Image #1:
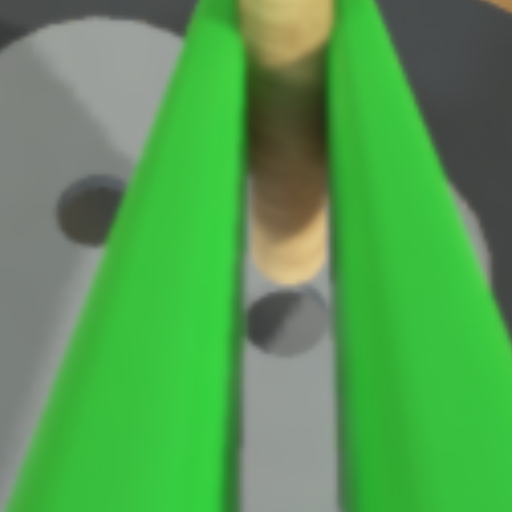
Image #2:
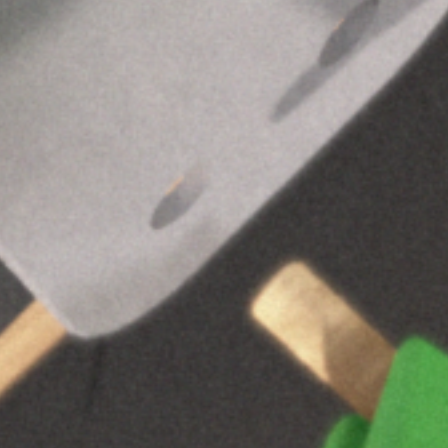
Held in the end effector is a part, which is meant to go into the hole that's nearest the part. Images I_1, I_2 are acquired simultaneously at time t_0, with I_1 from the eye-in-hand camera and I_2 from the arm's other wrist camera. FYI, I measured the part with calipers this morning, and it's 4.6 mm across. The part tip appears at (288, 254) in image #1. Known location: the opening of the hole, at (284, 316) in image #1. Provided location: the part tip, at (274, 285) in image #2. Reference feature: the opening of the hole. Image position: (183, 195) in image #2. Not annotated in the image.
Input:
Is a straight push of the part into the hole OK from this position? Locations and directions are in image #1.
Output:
Yes. It's lined up and straight, so slide it straight in.
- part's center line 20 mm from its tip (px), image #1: (286, 67)
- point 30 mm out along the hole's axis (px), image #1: (280, 49)
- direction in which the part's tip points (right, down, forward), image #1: [0.02, 0.57, 0.82]
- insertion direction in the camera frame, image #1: [0.02, 0.57, 0.82]
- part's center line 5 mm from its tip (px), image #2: (330, 337)
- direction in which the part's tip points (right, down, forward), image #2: [-0.73, -0.68, 0.06]
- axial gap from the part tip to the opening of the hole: 8.4 mm
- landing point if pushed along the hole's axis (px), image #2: (181, 198)
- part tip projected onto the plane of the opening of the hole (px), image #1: (289, 317)

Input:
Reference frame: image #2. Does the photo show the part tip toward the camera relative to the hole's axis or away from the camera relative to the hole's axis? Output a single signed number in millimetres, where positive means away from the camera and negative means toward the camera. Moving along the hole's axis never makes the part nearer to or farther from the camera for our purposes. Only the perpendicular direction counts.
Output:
0.1

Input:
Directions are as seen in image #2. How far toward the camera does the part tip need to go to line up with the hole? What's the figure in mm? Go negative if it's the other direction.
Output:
0.1
